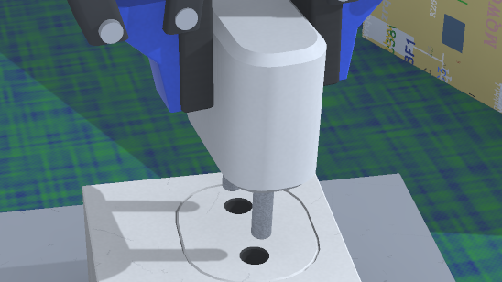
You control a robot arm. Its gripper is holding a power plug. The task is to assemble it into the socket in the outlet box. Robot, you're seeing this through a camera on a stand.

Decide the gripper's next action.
Twist the power plug 9° clockwise, as seen from its back end. Then push it straight in.
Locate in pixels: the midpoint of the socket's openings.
[246, 230]
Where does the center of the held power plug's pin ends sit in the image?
[245, 210]
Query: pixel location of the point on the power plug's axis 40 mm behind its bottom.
[254, 52]
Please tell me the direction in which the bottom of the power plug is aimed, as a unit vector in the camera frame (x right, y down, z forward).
[0.01, 0.83, 0.56]
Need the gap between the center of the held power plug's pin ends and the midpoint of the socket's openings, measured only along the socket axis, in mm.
5.5 mm
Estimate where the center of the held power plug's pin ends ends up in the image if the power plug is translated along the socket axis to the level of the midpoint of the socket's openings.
[245, 230]
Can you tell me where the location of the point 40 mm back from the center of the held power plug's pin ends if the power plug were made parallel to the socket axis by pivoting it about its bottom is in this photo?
[248, 52]
